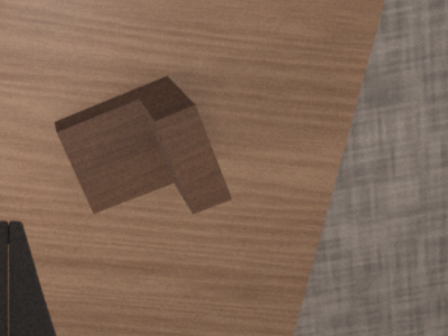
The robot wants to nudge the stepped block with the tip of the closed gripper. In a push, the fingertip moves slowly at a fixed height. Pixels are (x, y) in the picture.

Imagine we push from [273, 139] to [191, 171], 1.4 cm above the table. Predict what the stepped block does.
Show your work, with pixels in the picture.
In the picture, it goes mostly left.
The center of mass is at [149, 146].
The push's line passes below the center of mass.
Pushing left, below the center of mass, turns it clockwise.
Answer: It slides, and turns clockwise by about 20° (seen from above).
